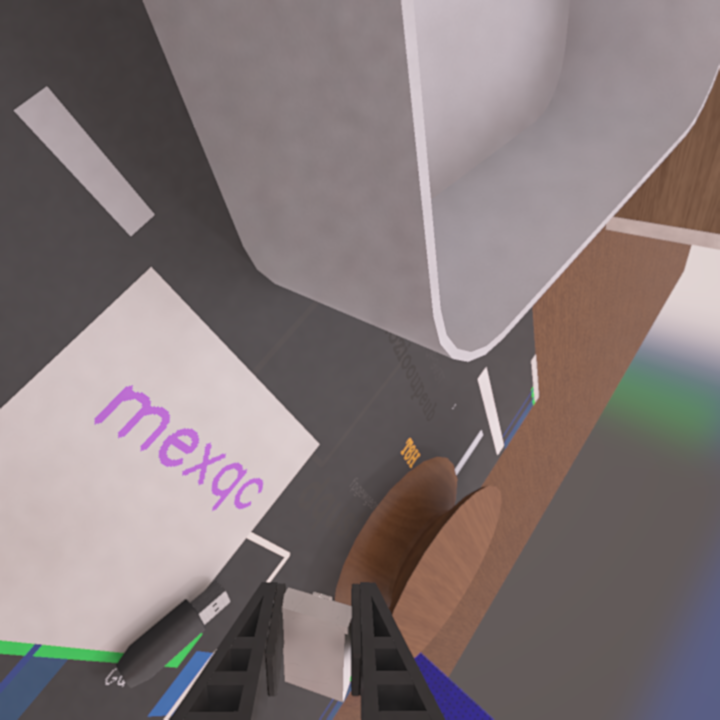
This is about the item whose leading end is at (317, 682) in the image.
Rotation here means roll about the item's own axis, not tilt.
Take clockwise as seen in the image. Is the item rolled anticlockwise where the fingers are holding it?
no
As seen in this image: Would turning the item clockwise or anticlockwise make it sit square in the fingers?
anticlockwise
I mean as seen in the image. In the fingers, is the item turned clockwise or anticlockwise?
clockwise
